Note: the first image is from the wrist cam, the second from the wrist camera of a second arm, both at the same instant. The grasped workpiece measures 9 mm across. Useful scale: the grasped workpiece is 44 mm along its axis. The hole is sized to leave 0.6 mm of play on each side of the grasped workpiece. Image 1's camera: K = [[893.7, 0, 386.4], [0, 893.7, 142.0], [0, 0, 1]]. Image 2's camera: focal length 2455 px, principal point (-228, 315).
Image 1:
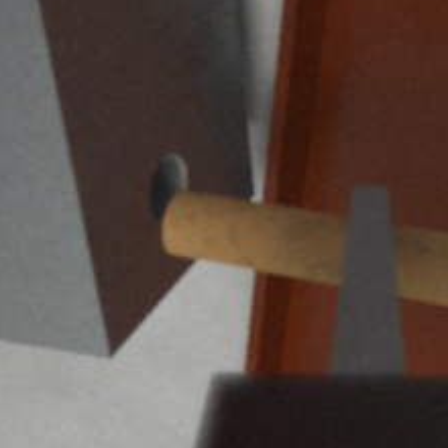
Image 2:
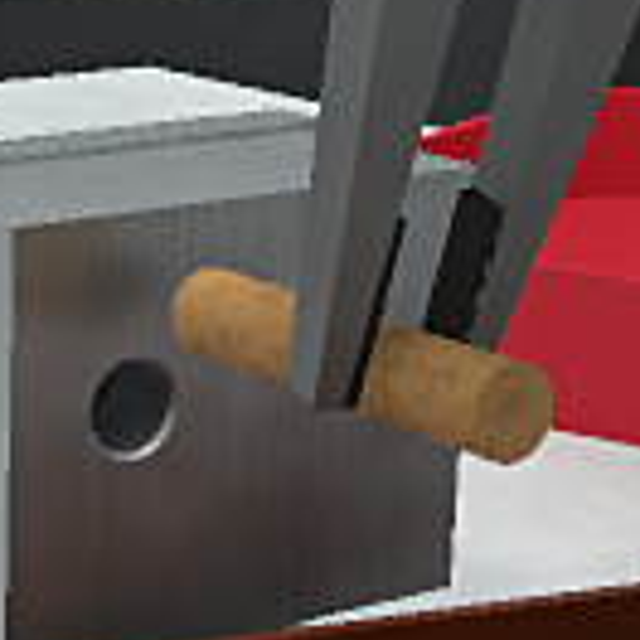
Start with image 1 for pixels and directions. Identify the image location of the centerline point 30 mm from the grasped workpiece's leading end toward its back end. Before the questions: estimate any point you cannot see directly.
(387, 258)

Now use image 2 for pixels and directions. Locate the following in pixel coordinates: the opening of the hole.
(134, 408)

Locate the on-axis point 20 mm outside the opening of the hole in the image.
(257, 460)

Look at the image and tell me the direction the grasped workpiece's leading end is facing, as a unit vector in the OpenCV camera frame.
[-0.44, -0.20, 0.87]

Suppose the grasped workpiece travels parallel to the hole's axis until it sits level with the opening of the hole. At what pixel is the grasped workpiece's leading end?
(156, 293)

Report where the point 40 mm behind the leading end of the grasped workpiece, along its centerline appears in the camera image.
(483, 403)

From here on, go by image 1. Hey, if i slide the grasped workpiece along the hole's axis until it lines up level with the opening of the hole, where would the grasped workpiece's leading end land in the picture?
(124, 215)

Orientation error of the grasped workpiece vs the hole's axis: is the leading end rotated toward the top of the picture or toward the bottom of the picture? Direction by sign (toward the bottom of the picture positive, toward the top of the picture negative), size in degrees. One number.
-3

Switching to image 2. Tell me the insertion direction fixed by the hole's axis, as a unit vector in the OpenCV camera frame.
[-0.48, -0.22, 0.85]

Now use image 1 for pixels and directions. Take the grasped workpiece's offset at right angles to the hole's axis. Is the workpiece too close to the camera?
Yes.

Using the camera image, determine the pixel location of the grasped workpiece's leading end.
(179, 222)

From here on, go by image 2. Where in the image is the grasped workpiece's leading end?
(208, 311)

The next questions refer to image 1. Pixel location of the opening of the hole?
(169, 190)

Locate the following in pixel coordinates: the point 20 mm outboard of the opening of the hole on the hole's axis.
(291, 203)

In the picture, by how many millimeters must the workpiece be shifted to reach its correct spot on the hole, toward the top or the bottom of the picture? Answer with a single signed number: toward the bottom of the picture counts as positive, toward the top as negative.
-4.4 mm

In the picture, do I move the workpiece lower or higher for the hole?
Move it higher in the picture.

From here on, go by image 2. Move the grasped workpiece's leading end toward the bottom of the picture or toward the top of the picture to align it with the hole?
down
